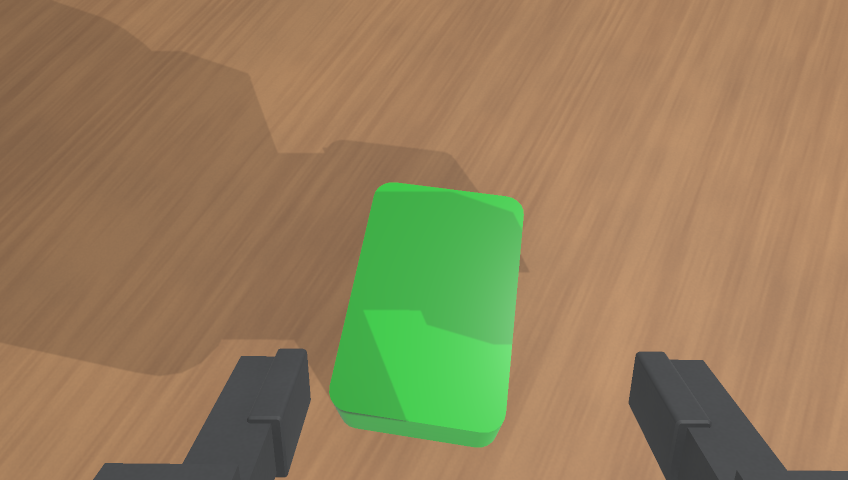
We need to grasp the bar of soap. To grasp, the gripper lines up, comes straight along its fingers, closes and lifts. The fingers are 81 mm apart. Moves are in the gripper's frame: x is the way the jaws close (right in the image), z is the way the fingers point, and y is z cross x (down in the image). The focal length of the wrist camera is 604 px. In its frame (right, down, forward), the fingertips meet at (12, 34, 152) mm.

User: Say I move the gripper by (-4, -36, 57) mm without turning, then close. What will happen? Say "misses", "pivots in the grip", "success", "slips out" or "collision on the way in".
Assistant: misses

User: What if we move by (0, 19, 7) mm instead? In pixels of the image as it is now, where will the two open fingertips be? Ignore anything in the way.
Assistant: (319, 419) and (614, 422)

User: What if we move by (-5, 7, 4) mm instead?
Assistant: (295, 390) and (604, 393)

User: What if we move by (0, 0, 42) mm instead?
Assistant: (334, 300) and (590, 302)

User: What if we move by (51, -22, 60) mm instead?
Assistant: (492, 216) and (738, 217)

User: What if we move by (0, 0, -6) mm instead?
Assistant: (304, 389) and (638, 392)
